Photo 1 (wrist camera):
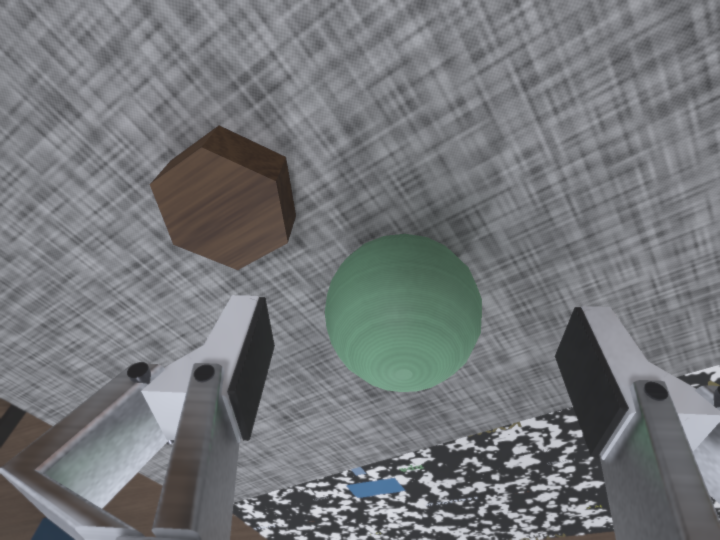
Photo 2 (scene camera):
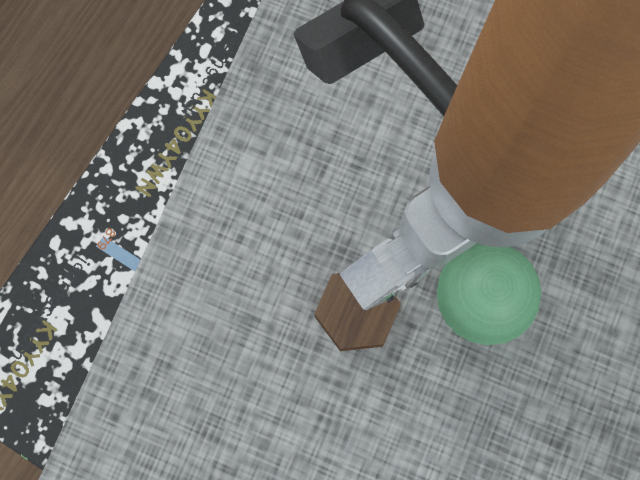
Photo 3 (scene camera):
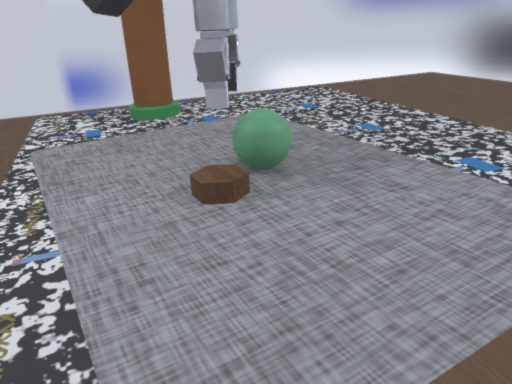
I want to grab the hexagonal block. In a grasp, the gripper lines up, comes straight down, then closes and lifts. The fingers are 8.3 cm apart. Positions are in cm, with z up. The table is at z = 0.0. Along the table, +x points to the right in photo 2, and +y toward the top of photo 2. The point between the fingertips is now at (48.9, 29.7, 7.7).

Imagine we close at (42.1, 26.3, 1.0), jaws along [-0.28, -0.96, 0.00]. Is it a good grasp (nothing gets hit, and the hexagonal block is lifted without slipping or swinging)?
Yes
